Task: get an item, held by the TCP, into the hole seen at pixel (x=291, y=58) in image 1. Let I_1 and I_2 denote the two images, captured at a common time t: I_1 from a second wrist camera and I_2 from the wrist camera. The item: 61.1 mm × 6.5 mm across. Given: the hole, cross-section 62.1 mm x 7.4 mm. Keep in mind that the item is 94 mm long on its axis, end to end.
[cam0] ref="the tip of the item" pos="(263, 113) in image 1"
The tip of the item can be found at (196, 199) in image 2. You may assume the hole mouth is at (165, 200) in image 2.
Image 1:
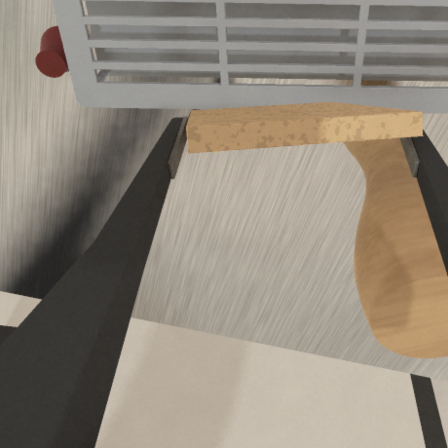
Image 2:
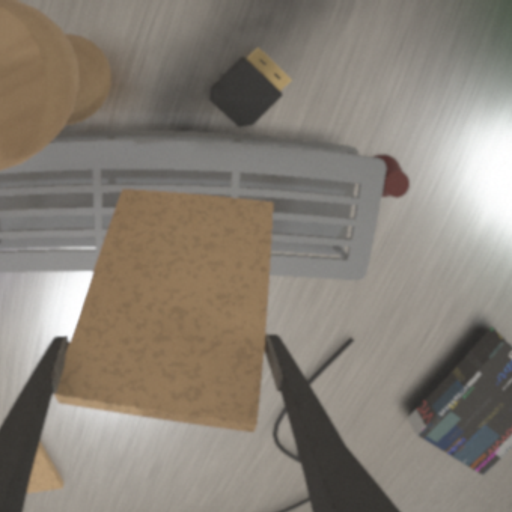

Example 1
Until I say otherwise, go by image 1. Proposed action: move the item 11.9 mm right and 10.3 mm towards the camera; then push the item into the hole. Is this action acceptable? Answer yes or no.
No. Swing the item's back end 8.8 deg left and 27.8 deg away from the camera, pivoting on its tip. Then make that move, and push it straight in.

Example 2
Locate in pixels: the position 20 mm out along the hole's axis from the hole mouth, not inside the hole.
(291, 76)

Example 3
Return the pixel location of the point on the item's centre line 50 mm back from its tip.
(281, 120)

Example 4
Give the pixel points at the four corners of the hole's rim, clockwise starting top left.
(227, 50), (356, 52), (354, 66), (227, 64)

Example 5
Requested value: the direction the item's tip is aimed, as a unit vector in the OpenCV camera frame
[-0.16, -0.11, 0.98]

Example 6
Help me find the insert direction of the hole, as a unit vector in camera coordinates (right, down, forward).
[0.01, -0.56, 0.83]

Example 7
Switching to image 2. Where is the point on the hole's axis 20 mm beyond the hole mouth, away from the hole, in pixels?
(166, 211)

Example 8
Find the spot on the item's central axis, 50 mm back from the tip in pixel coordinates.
(177, 296)

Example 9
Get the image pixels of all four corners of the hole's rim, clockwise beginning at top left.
(101, 192), (230, 195), (229, 209), (101, 207)

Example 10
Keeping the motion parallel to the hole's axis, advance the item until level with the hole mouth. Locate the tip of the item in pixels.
(191, 181)

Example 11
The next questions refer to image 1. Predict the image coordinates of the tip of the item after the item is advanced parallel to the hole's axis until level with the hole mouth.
(266, 76)
